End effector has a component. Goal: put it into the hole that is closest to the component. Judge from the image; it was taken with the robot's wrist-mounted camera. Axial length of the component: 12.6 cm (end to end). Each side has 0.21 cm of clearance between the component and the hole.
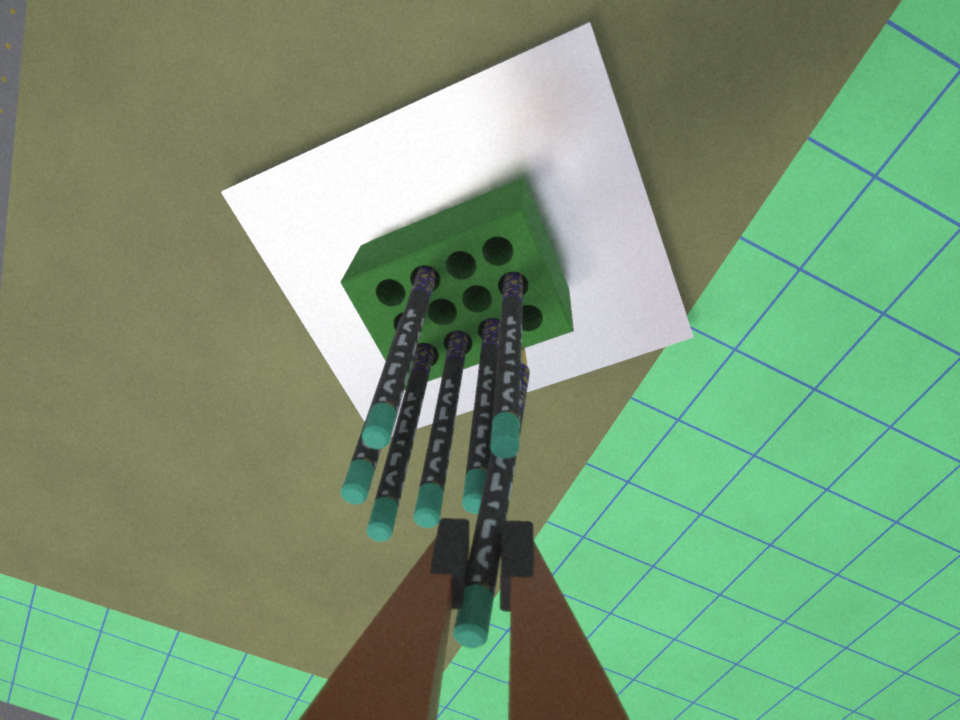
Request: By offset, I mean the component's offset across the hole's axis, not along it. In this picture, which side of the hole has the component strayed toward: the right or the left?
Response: It has strayed toward the left.

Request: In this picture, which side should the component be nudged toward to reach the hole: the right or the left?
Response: It should be nudged toward the right.

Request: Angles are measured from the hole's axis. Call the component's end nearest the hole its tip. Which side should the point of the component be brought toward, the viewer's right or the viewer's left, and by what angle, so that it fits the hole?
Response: The viewer's left, 5°

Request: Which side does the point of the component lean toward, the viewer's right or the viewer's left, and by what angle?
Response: The viewer's right, 5°
